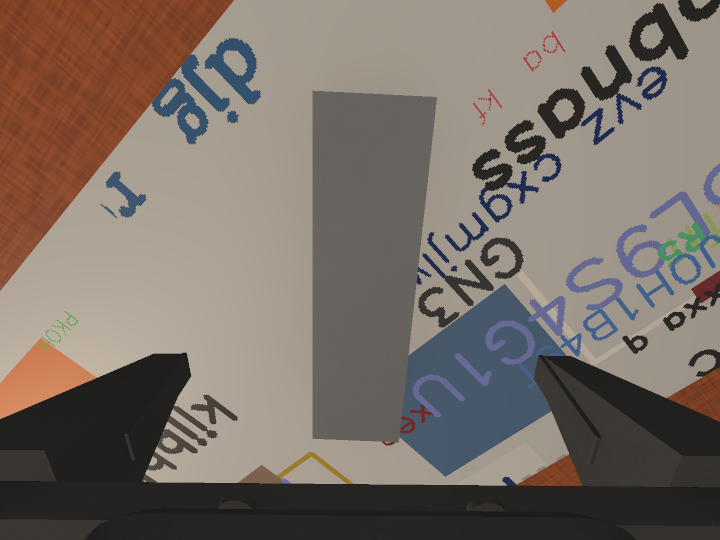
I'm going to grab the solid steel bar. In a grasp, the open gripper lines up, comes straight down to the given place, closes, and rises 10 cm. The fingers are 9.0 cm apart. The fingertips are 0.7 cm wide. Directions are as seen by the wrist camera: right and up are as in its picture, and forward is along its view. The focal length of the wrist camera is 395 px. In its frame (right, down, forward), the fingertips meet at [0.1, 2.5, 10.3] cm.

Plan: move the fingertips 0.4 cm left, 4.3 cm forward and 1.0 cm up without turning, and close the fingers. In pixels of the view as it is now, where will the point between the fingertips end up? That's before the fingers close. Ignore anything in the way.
[351, 309]

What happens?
It's held firmly, and lifts cleanly.

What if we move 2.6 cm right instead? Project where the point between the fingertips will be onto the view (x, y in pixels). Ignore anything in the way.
[463, 363]

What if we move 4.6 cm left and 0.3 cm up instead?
[184, 353]
